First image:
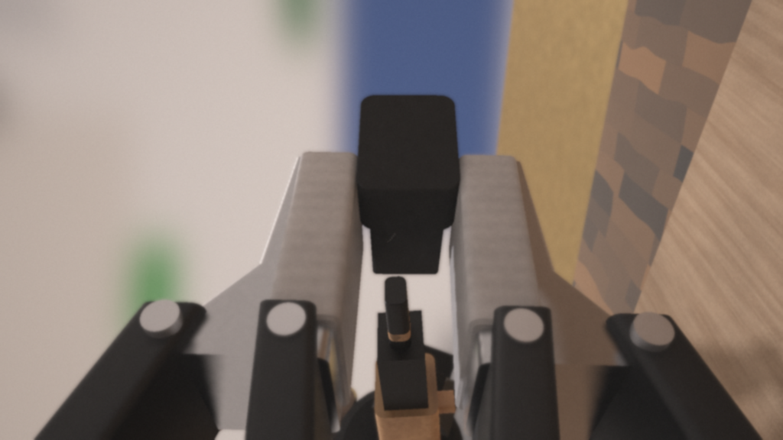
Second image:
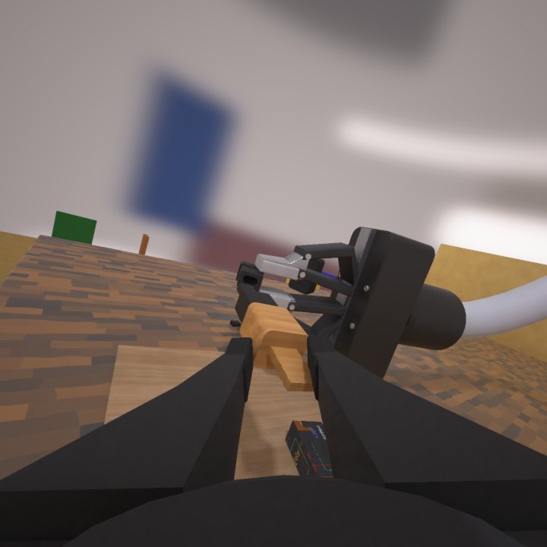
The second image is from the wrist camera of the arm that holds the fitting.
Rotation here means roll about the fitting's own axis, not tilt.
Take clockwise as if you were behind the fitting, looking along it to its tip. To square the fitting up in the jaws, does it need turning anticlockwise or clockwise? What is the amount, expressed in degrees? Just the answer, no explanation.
anticlockwise, 24°

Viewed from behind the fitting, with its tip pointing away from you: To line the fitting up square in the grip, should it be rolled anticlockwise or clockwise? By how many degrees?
anticlockwise, 24°

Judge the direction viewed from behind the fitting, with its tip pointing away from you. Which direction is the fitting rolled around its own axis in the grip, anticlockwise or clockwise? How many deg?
clockwise, 24°
